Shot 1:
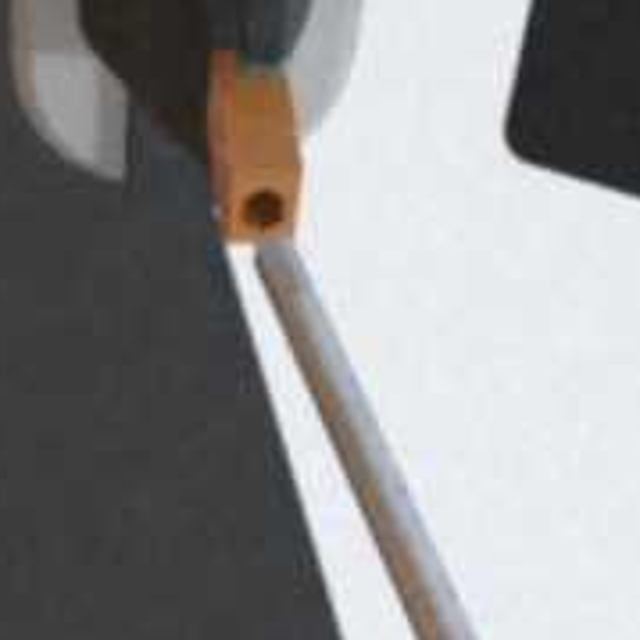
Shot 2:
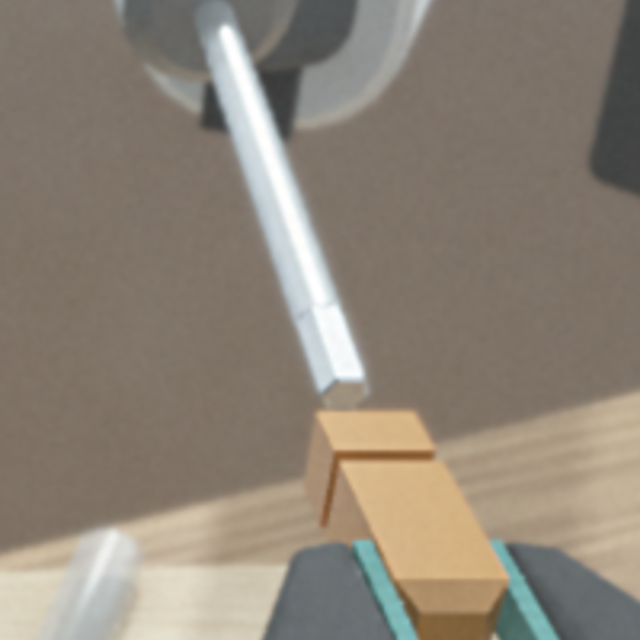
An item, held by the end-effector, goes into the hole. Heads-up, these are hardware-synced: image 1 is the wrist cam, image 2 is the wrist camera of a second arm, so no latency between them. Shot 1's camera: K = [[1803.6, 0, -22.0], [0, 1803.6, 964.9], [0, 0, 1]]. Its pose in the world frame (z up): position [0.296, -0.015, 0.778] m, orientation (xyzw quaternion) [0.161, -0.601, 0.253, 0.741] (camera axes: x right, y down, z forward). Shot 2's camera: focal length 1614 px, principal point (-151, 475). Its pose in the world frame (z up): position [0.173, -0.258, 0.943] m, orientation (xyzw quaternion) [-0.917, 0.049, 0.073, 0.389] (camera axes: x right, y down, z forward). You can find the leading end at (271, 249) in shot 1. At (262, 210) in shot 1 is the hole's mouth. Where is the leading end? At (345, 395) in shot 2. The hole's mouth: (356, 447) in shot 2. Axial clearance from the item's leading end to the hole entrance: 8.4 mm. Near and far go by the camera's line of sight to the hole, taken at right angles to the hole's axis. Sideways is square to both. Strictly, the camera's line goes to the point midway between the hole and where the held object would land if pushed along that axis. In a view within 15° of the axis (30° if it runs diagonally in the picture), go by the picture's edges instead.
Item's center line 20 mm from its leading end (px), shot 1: (331, 383)
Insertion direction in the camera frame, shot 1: [0.01, -0.82, 0.58]
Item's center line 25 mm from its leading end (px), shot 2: (286, 226)
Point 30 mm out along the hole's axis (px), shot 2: (274, 281)
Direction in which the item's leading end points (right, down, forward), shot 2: [0.00, 0.68, -0.73]
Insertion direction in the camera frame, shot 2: [0.00, 0.55, -0.84]
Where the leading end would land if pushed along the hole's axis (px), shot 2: (372, 447)
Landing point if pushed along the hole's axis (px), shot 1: (264, 198)
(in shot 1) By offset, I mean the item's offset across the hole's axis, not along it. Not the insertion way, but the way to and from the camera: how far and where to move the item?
1 mm farther from the camera
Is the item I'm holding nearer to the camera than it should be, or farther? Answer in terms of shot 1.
It's nearer than it should be.
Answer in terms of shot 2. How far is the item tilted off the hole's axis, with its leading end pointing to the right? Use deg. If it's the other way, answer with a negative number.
-5.0
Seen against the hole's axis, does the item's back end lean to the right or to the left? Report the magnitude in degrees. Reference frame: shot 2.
5.0 deg right
